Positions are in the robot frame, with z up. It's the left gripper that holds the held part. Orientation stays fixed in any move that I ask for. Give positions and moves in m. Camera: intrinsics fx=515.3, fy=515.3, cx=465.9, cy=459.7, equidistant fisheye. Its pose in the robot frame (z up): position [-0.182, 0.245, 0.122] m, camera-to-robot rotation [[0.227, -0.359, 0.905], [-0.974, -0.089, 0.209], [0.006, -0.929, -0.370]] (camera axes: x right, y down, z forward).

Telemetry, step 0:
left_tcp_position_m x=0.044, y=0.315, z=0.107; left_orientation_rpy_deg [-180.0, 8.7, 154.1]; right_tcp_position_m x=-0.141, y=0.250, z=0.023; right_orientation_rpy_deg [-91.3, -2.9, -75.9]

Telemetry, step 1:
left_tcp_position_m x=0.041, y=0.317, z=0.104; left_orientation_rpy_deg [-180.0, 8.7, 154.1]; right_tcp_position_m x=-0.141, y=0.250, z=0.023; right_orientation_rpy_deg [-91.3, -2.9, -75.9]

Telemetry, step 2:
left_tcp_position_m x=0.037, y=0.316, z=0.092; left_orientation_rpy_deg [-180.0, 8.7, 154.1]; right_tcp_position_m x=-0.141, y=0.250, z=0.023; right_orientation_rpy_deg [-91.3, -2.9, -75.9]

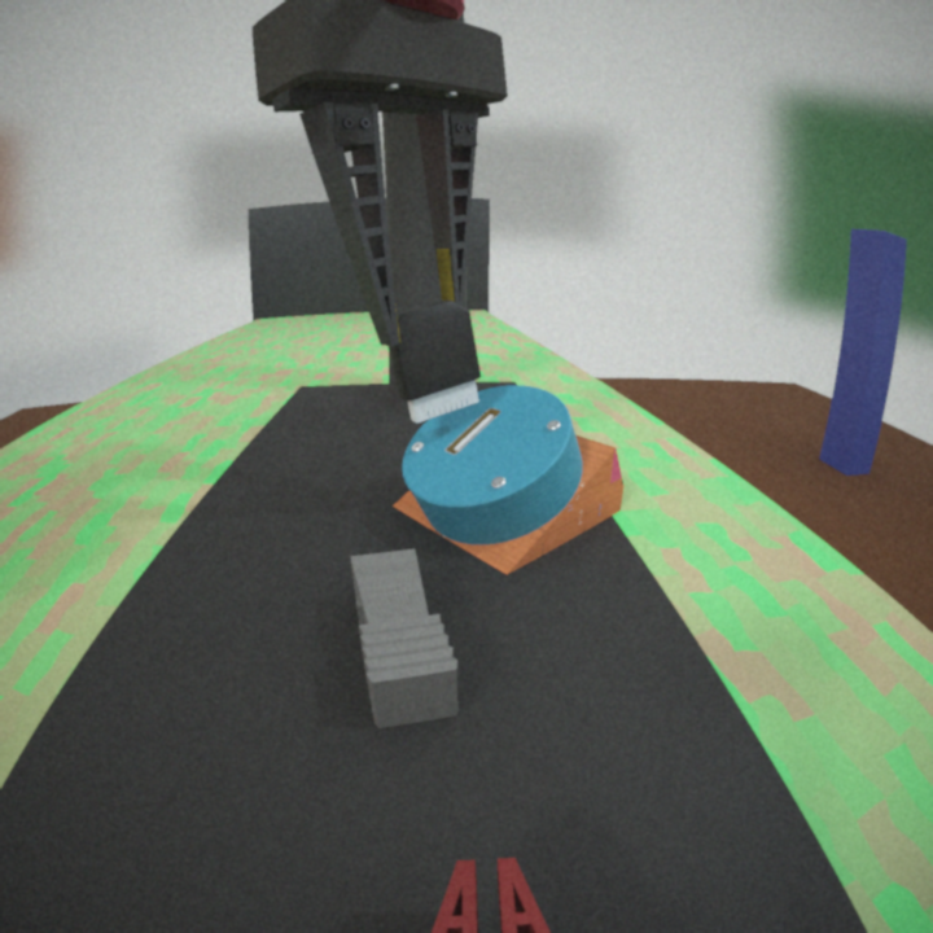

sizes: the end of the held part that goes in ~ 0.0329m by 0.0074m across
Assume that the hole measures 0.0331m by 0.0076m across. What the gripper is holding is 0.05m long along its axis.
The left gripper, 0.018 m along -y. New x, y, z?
x=0.037, y=0.298, z=0.092
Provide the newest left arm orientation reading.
[-180.0, 8.7, 154.1]
